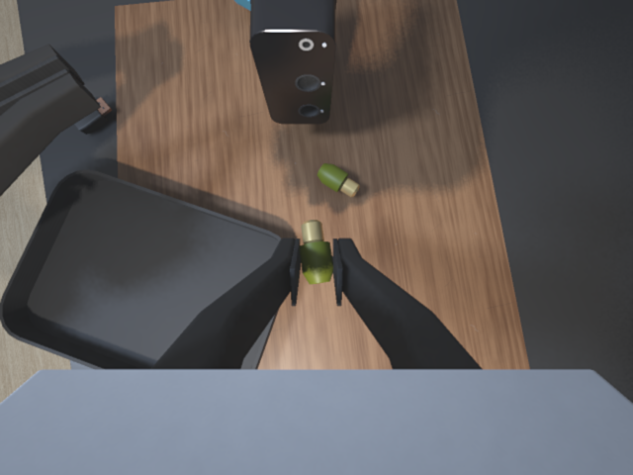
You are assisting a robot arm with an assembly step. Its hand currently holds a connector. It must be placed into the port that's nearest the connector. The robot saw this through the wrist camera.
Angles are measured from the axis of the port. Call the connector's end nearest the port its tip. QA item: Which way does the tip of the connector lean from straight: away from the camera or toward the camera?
The tip leans 4° away from the camera.
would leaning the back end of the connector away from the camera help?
yes
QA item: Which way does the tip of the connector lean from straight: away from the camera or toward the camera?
The tip leans 4° away from the camera.
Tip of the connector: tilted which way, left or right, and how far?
8° to the left
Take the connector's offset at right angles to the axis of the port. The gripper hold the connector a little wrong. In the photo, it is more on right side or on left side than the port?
Right side
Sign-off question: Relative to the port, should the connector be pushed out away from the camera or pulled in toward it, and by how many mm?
In toward the camera, 3 mm
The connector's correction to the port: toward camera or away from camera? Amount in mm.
Toward camera, 3 mm.
